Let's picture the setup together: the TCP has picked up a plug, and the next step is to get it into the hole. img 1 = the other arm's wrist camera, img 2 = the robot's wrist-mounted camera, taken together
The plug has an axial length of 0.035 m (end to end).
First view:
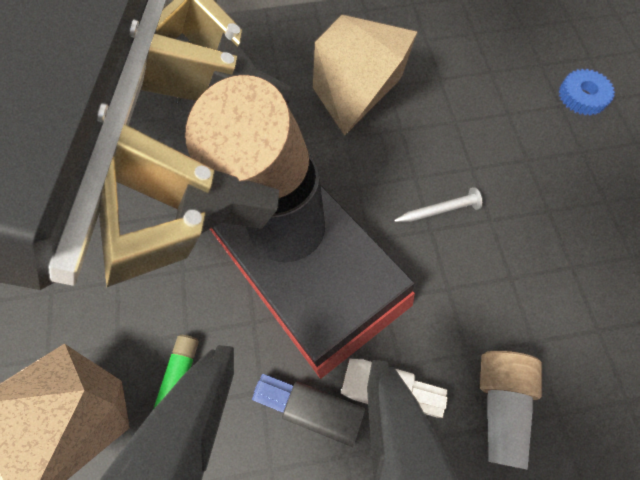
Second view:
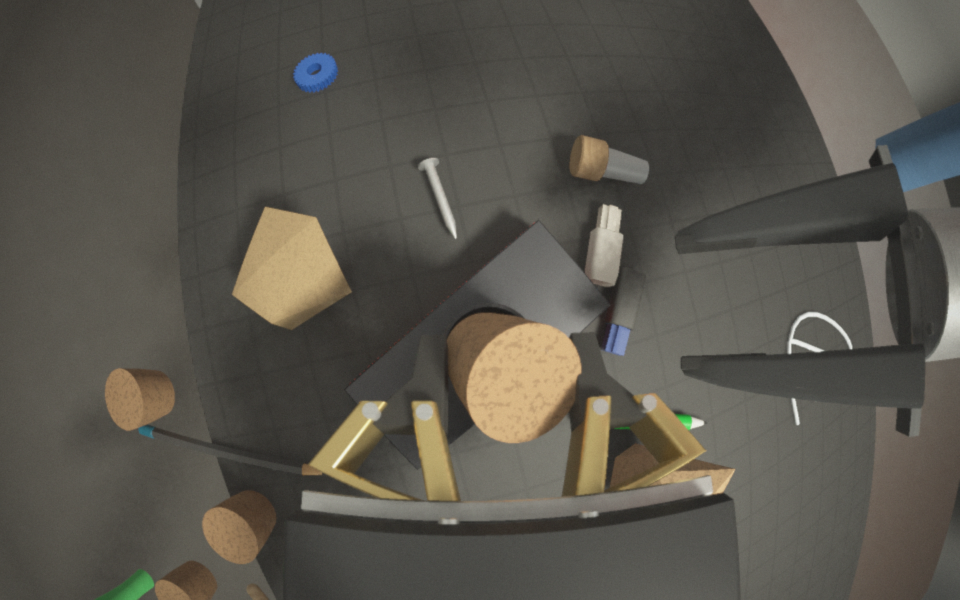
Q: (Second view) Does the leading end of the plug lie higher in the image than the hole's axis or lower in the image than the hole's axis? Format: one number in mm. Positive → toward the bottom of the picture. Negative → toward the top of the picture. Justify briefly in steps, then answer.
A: Leading end at (483, 352), hole at (489, 351)
Gap along the axis ≈ 6.5 mm
Pushed straight in, it lands at (482, 350)
Its miss has a component of 1.0 px toward the top of the picture
Scale that way ≈ 2.69 px/mm
Offset = 1.0 / 2.69 = 0.4 mm
Final answer: -0.4
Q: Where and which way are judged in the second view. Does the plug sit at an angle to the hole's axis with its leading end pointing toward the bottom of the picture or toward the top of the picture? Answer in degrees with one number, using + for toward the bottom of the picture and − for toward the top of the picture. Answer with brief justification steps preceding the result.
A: Leading end at (483, 352)
30 mm back along its center line: (520, 380)
If it were straight, that would be at (486, 365)
The difference has a component of 16.1 px toward the bottom of the picture
At about 3.52 px/mm, that's 16.1 / 3.52 = 4.6 mm
Its tail end leans asin(4.6 / 30) = 9° that way, so its leading end points toward the top of the picture
Final answer: -9
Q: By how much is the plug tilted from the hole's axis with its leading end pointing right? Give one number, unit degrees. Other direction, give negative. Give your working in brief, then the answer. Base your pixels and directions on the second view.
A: Leading end at (483, 352)
30 mm back along its center line: (520, 380)
If it were straight, that would be at (486, 365)
The difference has a component of 34.8 px right
At about 3.58 px/mm, that's 34.8 / 3.58 = 9.7 mm
Its tail end leans asin(9.7 / 30) = 19° that way, so its leading end points left
Final answer: -19
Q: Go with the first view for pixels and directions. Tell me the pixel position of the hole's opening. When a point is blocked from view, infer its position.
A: (274, 178)
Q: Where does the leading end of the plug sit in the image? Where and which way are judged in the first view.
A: (273, 162)
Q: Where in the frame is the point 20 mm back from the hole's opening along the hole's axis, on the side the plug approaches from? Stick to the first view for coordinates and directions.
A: (265, 145)
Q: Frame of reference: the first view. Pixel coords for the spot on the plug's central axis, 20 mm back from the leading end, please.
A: (253, 144)
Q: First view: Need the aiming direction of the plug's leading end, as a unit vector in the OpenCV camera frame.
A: [0.24, 0.15, 0.96]
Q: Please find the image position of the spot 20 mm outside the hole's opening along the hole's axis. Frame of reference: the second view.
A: (492, 359)
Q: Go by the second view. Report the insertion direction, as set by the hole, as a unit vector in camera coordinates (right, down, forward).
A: [-0.02, 0.02, 1.00]
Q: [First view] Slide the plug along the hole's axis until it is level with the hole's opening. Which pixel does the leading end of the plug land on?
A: (275, 172)
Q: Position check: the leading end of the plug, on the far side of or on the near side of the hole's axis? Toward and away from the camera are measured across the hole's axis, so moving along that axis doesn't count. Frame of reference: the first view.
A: Far side
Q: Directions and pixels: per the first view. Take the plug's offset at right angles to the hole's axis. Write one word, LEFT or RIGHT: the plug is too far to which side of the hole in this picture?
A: RIGHT
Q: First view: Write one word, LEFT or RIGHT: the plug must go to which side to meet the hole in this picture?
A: LEFT
